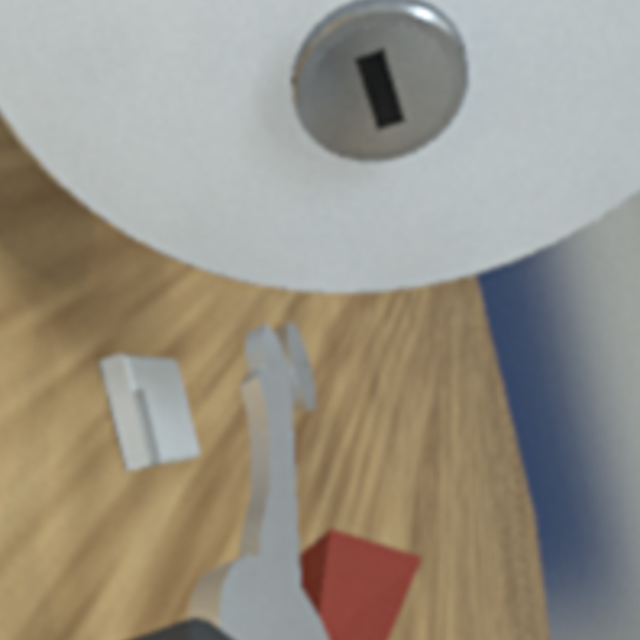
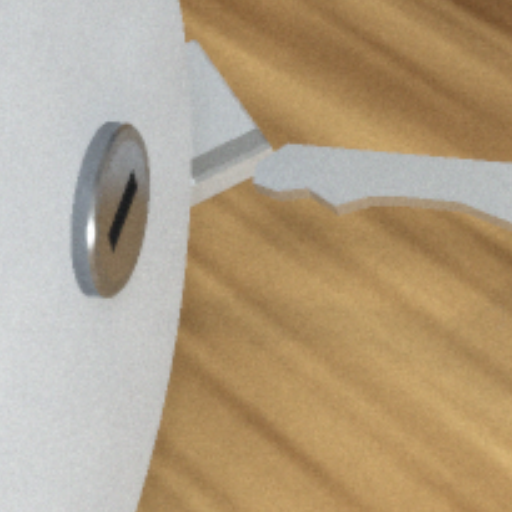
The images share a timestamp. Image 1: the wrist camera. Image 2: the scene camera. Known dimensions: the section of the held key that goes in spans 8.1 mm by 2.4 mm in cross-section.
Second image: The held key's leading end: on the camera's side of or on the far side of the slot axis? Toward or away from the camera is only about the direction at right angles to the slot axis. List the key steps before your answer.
The second image: tip at (256, 177), slot at (122, 210)
The first image: tip at (262, 334), slot at (380, 90)
Let g be the gap along the axis, d the offset away from the second image's camera, and s the offset downward in the second image
s ≈ -4.7 mm
In the second image it looks 14.7 mm out along the axis: 0.95 g + 0.32 d = 14.7
In the first image it looks -17.1 mm across the axis (right is positive): -0.69 d - 0.72 s = -17.1
Solving: g = 5.5 mm, d = 29.7 mm
=> far side

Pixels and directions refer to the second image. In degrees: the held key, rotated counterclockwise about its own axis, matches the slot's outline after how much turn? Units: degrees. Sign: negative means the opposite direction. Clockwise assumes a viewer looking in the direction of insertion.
-13
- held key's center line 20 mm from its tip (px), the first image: (266, 467)
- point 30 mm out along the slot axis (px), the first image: (409, 298)
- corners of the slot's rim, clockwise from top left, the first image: (354, 58), (383, 48), (405, 121), (377, 130)
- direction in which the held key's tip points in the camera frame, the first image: [0.00, -0.81, 0.58]
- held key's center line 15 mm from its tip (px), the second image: (385, 189)
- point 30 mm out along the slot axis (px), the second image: (413, 238)
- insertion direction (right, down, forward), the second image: [-0.97, -0.04, 0.22]
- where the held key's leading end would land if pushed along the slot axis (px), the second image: (211, 173)
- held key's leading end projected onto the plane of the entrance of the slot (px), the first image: (261, 302)
